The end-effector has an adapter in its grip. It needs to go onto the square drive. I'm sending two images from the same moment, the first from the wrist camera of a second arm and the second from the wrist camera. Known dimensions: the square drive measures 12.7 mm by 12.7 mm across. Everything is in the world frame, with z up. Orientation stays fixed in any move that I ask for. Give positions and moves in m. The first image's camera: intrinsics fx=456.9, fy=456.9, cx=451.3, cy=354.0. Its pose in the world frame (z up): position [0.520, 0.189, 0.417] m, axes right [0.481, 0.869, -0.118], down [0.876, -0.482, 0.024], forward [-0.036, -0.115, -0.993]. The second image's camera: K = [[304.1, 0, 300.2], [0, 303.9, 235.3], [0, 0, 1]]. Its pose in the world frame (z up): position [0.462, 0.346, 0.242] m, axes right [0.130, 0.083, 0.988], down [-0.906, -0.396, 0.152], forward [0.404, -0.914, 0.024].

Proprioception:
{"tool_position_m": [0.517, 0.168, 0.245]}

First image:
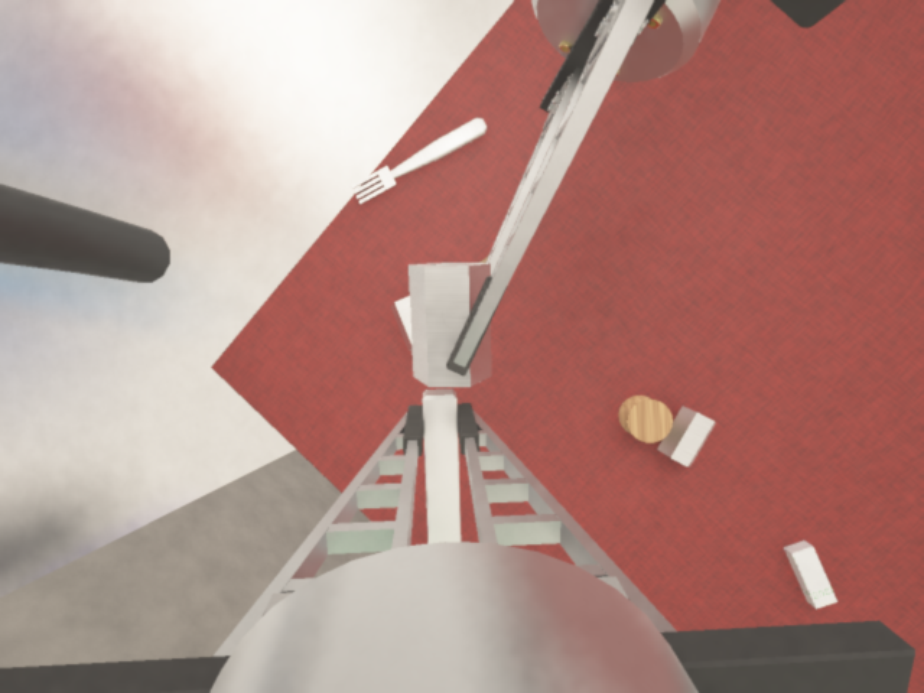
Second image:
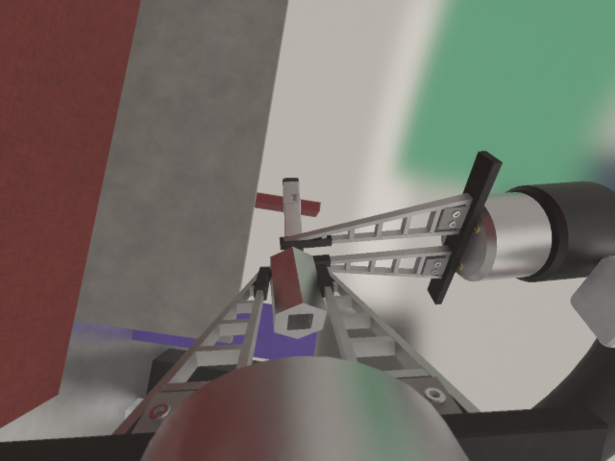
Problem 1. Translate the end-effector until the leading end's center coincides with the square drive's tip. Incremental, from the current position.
[0.003, -0.007, 0.003]
